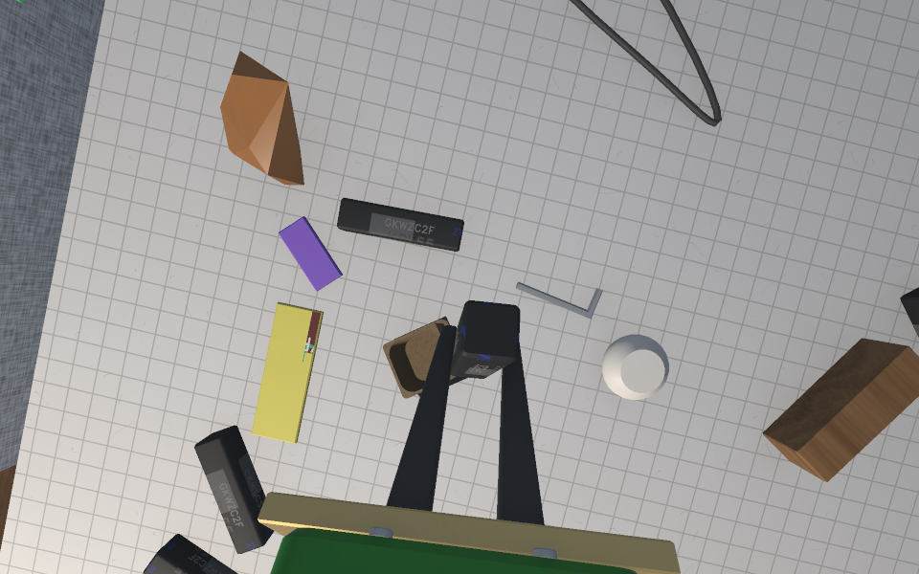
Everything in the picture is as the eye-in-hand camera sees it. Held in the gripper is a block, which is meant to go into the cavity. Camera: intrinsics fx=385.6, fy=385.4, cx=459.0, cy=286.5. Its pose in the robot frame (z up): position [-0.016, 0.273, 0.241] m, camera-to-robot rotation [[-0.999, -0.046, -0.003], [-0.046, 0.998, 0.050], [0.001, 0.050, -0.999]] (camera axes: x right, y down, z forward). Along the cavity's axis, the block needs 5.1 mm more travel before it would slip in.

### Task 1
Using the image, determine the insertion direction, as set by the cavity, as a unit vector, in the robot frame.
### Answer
[-0.07, 0.14, -0.99]

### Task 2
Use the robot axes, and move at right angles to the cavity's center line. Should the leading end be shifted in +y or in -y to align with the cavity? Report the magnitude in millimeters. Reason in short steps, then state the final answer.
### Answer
Move right ≈ -20.7 mm, along [-1.00, -0.06, 0.07]
Move down in the image ≈ 1.3 mm, along [-0.05, 0.99, 0.15]
y: -20.7 × -0.06 + 1.3 × 0.99 = 2.5 mm
Answer: +y, 2.5 mm

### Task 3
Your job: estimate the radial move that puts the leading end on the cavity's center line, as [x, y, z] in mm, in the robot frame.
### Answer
[20.6, 2.5, -1.2]

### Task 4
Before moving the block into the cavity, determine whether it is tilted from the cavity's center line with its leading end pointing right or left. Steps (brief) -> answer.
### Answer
Leading end at [469, 358]
50 mm back along its center line: [487, 335]
If it were straight, that would be at [461, 375]
The difference has a component of 25.2 px right
At about 3.73 px/mm, that's 25.2 / 3.73 = 6.8 mm
Its tail end leans asin(6.8 / 50) = 8° that way, so its leading end points left
Answer: Left

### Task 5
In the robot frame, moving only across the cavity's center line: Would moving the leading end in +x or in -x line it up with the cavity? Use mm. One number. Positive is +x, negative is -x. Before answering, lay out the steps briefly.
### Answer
Move right ≈ -20.7 mm, along [-1.00, -0.06, 0.07]
Move down in the image ≈ 1.3 mm, along [-0.05, 0.99, 0.15]
x: -20.7 × -1.0 + 1.3 × -0.05 = 20.6 mm
Answer: 20.6

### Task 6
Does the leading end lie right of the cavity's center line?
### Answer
Yes

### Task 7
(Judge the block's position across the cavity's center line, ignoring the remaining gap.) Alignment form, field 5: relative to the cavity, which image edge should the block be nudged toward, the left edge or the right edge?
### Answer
Left edge

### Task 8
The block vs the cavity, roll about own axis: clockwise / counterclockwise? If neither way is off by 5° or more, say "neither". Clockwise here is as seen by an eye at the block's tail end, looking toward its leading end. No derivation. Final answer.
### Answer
Clockwise

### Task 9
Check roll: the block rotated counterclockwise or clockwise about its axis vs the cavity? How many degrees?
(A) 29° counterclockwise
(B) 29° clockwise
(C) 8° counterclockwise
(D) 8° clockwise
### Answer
B

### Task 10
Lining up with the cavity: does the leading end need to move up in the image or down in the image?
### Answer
Down

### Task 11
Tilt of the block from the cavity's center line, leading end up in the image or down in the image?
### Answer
Down

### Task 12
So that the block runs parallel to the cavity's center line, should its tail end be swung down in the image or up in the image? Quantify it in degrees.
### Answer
Down, 12°

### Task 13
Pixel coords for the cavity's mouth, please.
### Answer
[419, 360]

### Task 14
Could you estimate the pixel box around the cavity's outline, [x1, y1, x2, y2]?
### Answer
[385, 325, 454, 396]

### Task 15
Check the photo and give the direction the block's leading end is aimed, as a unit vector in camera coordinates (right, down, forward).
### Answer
[-0.07, 0.30, 0.95]

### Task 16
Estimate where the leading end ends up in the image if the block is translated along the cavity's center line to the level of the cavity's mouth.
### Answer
[469, 357]
